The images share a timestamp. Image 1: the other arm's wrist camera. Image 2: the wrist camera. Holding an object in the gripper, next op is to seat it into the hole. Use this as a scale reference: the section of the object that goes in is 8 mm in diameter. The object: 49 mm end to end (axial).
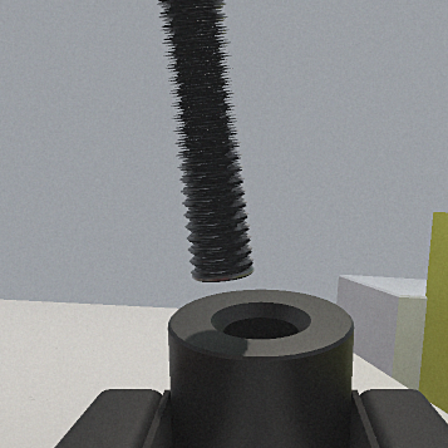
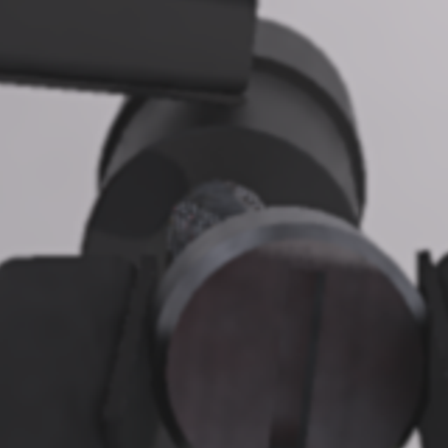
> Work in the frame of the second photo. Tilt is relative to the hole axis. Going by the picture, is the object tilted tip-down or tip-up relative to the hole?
tip-down
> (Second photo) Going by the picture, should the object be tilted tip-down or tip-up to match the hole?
tip-up
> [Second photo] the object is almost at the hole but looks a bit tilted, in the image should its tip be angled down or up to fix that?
its tip should be angled up.
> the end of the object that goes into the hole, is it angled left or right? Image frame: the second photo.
left
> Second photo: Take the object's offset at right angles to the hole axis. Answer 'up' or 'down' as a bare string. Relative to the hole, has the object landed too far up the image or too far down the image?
up
